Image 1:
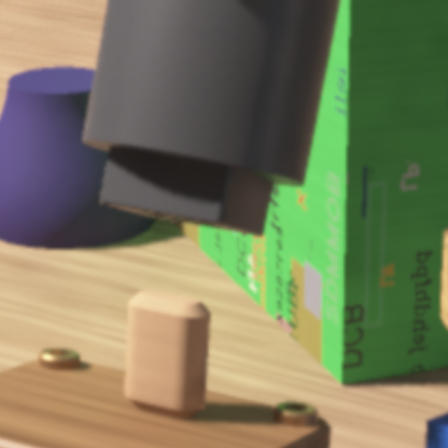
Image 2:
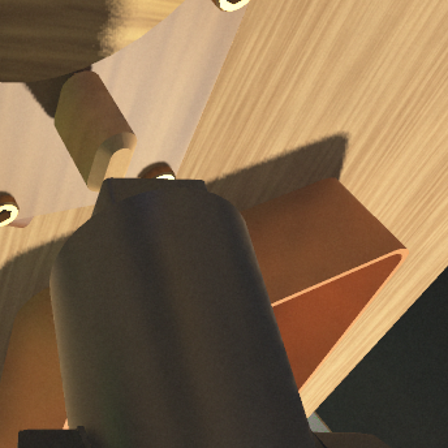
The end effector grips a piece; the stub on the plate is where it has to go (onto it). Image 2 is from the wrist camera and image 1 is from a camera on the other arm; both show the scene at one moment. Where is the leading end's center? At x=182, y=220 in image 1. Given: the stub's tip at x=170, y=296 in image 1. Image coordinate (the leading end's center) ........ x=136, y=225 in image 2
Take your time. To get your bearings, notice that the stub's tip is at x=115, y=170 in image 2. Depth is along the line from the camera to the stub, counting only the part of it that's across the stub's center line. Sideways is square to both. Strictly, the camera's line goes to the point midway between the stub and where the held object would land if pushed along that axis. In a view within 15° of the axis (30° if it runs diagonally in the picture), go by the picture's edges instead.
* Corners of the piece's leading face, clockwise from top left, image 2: x=103, y=175, x=206, y=178, x=164, y=268, x=73, y=267
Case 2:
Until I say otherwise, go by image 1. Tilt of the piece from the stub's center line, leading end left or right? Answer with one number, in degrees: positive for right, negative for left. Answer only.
-8
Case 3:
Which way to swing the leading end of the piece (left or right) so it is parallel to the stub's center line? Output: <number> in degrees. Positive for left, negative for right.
-8
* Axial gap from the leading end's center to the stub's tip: 11 mm
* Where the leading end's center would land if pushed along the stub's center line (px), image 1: x=178, y=294
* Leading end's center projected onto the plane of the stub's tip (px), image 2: x=105, y=171
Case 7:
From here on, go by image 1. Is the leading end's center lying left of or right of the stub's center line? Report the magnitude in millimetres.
Right, 1 mm
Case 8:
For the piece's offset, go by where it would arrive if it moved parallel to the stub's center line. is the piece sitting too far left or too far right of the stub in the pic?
too far right
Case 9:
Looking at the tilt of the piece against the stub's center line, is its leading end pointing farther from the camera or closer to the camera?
Closer
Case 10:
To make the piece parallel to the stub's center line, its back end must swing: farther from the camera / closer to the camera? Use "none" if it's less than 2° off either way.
Closer
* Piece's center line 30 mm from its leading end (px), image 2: x=175, y=405
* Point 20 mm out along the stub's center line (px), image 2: x=173, y=270
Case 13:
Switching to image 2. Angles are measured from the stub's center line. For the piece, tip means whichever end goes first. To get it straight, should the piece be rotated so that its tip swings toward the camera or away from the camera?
Toward the camera
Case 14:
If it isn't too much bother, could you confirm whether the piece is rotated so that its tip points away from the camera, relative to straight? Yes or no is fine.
Yes
